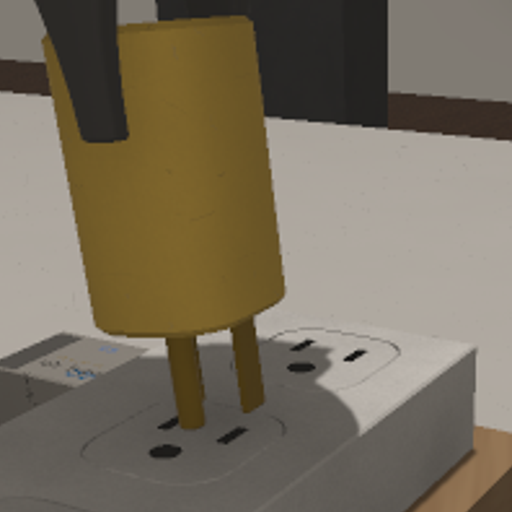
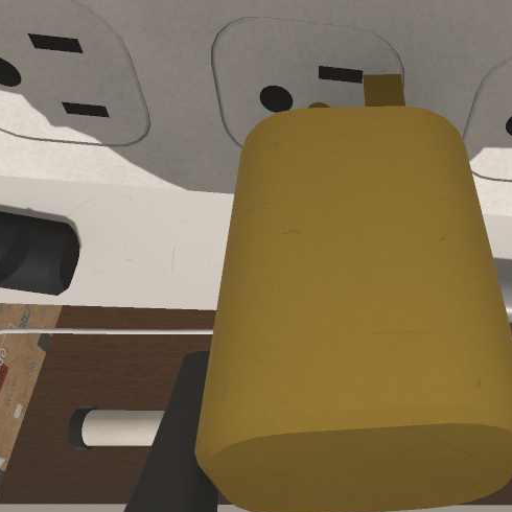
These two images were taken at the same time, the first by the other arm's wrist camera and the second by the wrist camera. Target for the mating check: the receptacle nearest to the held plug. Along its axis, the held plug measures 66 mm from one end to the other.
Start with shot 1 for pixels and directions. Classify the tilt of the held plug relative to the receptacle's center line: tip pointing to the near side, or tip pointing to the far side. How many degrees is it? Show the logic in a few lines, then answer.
If it were straight, the held plug would be seen about 67° from end-on
It's seen about 73° from end-on
Its back end leans 73 - 67 = 6° to the far side, so its tip points to the near side
Answer: 6° to the near side
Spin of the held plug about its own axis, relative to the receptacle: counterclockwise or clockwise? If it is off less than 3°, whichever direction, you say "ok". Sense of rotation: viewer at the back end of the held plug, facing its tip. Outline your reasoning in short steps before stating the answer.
Across its tip, its midline runs from [176, 414] to [244, 417]
Matched to the receptacle, that would run from [178, 413] to [242, 419]
So it's rolled about 6° counterclockwise
Answer: counterclockwise
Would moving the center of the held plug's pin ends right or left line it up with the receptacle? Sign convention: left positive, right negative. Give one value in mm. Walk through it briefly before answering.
Tip at [209, 416], receptacle at [185, 439]
Gap along the axis ≈ 1.4 mm
Pushed straight in, it lands at [210, 423]
Its miss has a component of 25.9 px right
Scale that way ≈ 5.68 px/mm
Offset = 25.9 / 5.68 = 4.6 mm
Answer: 4.6
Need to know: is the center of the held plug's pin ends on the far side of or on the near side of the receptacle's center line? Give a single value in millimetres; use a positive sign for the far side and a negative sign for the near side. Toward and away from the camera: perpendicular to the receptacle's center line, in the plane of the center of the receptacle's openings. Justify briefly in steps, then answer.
Shot 1: tip at [209, 416], receptacle at [185, 439]
Shot 2: tip at [352, 112], receptacle at [310, 103]
Let g be the gap along the axis, d the offset away from shot 1's camera, and s the offset to the right in shot 1
s ≈ 4.6 mm
In shot 1 it looks 3.8 mm out along the axis: 0.91 g + 0.41 d = 3.8
In shot 2 it looks 0.3 mm out along the axis: 0.63 g - 0.53 d + 0.57 s = 0.3
Solving: g = 1.4 mm, d = 6.1 mm
Answer: 6.1
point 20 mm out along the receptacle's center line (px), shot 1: [175, 330]
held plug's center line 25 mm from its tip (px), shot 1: [188, 278]
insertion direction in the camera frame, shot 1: [-0.01, 0.88, 0.47]
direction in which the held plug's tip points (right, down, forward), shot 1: [0.08, 0.92, 0.39]
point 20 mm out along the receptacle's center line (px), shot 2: [301, 187]
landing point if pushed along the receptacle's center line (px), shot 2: [353, 106]
